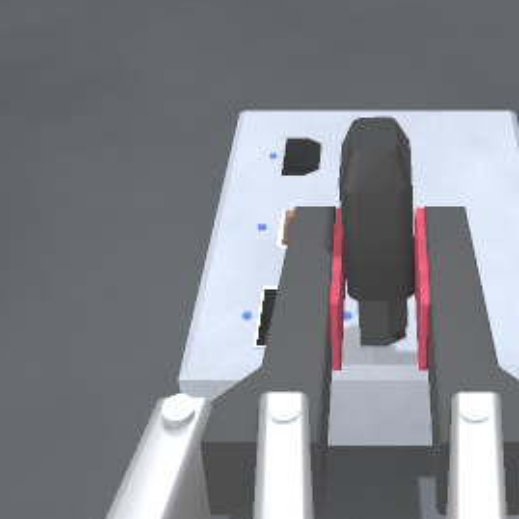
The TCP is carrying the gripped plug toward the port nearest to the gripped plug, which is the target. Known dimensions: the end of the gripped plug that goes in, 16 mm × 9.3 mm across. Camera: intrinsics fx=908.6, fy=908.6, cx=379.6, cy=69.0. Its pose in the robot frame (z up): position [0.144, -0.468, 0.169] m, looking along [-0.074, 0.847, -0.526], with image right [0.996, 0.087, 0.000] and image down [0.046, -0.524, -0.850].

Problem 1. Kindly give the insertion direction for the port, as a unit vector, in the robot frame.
[0.00, 0.00, -1.00]

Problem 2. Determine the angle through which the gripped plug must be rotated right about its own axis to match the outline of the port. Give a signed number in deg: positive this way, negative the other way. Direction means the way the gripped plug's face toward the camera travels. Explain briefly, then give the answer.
Across its leading end, its midline runs from (360, 309) to (407, 308)
Matched to the port, that would run from (360, 309) to (407, 308)
So it's rolled about 0°
Final answer: 0

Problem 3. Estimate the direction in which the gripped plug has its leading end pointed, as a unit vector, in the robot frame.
[0.06, -0.09, -0.99]

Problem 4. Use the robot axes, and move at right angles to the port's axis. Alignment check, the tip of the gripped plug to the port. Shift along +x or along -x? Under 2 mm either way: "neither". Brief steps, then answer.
Move right ≈ -0.2 mm, along [1.00, 0.08, 0.00]
Move farther from the camera ≈ 7.4 mm, along [-0.08, 1.00, 0.00]
x: -0.2 × 1.0 + 7.4 × -0.08 = -0.8 mm
Final answer: neither

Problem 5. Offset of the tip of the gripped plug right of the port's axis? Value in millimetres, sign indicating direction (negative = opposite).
0.2

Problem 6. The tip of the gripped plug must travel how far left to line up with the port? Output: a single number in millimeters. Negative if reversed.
0.2

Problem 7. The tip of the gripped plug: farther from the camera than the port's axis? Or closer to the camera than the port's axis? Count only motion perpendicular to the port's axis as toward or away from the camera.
closer

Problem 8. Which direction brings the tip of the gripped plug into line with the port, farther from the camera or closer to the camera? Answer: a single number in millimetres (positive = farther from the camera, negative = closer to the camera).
7.4

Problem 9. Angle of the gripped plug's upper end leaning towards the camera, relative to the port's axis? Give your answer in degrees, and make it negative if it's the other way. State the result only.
-5

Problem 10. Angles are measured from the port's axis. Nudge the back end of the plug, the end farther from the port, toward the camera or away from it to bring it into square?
Toward the camera

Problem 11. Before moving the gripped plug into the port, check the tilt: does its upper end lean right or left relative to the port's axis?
left

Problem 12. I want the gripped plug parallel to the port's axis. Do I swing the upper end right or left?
right

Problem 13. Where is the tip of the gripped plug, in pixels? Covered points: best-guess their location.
(384, 308)

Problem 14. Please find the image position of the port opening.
(383, 316)

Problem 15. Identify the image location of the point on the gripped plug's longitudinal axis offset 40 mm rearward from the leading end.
(374, 135)

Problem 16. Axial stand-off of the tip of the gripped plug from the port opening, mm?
10.0 mm

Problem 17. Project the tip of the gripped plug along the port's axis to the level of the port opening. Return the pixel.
(384, 343)
